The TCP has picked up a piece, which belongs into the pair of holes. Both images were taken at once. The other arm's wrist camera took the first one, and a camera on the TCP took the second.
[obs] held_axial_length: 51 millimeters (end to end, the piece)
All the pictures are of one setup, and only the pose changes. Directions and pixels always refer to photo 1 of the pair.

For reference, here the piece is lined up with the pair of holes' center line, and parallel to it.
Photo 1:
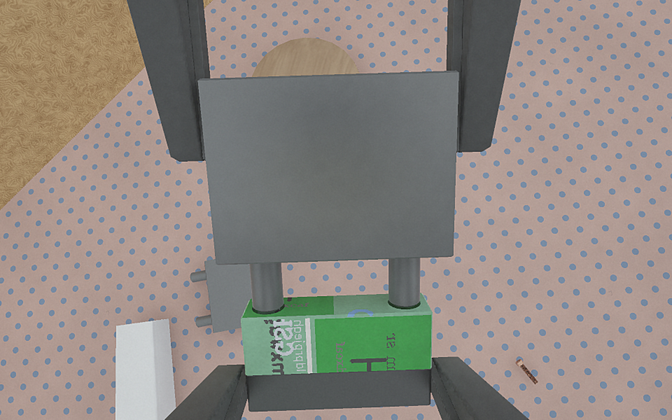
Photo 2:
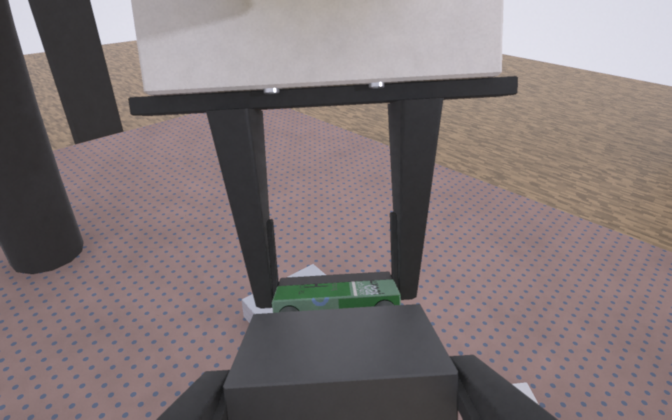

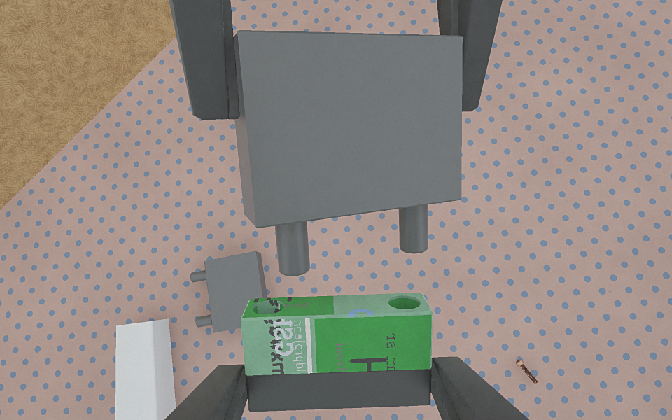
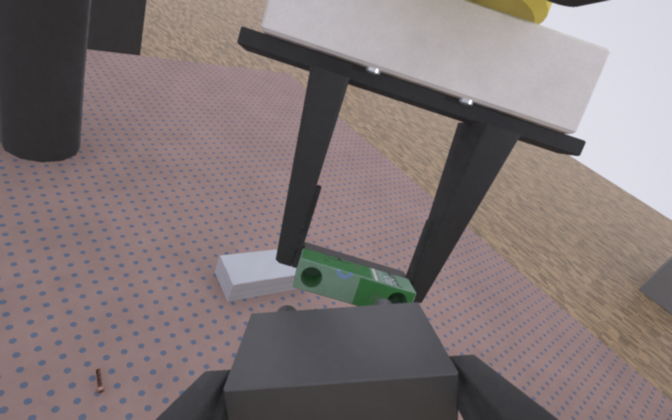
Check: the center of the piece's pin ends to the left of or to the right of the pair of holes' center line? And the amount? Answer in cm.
right, 0.54 cm
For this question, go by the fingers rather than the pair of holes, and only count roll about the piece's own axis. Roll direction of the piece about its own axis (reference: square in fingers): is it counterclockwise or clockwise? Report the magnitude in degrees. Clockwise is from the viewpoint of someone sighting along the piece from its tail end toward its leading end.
0°
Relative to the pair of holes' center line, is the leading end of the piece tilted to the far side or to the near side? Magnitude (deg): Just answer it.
near side, 1°
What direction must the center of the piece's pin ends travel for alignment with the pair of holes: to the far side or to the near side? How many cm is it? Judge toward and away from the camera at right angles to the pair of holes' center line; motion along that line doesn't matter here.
near side, 0.63 cm
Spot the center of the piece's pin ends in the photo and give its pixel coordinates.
[357, 260]
